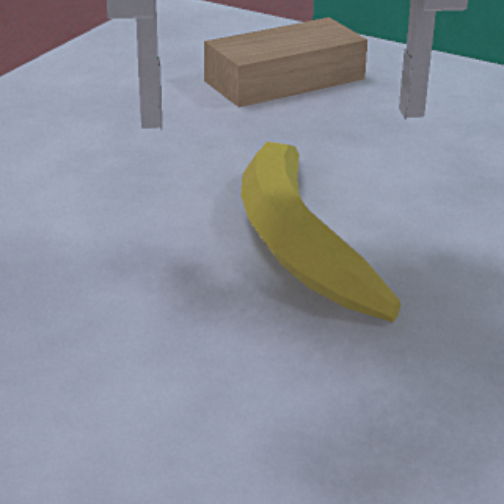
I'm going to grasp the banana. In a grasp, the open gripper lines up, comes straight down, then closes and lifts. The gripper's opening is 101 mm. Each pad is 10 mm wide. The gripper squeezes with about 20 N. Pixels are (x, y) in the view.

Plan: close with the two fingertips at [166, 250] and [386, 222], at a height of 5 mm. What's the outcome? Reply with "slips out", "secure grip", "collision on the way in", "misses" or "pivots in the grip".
secure grip
